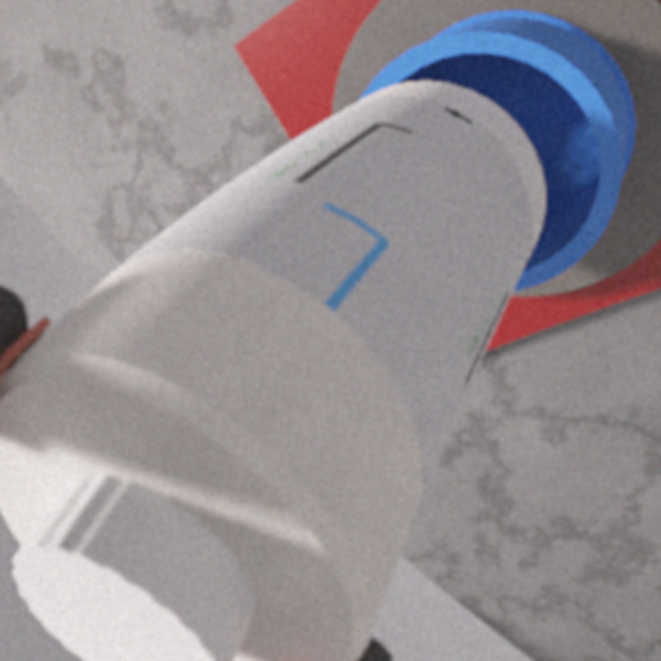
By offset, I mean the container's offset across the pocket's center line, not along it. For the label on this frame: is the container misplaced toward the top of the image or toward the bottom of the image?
Bottom
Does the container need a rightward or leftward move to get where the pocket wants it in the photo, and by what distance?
Rightward, 12.2 mm
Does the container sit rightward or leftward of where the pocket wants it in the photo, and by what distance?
Leftward, 12.2 mm
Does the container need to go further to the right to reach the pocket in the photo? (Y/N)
Y
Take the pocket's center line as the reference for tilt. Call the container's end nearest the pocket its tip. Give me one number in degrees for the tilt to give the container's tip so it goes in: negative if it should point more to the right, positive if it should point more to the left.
+2°
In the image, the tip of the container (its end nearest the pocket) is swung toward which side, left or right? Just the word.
right
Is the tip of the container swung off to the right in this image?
Yes.
